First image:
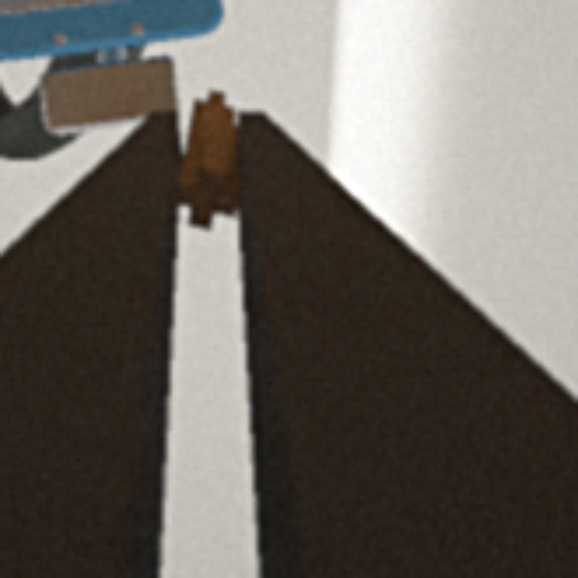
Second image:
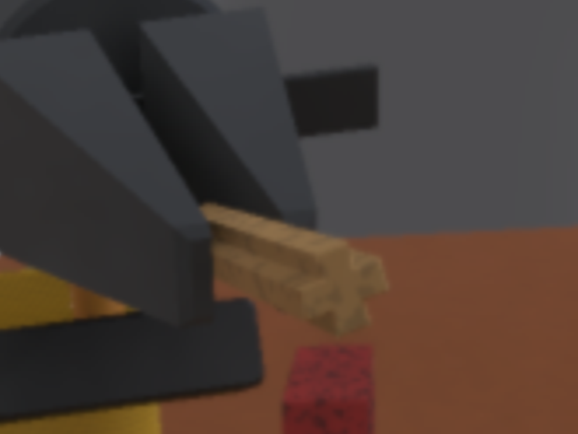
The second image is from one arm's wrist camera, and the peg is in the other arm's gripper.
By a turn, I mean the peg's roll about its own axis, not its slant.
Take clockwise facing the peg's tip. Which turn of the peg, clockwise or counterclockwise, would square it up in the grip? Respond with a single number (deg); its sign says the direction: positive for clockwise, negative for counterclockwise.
13

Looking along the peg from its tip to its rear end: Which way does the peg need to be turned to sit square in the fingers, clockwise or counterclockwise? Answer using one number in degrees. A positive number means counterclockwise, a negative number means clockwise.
-13

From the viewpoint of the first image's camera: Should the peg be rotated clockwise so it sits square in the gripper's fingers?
No

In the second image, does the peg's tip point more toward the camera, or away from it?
Toward
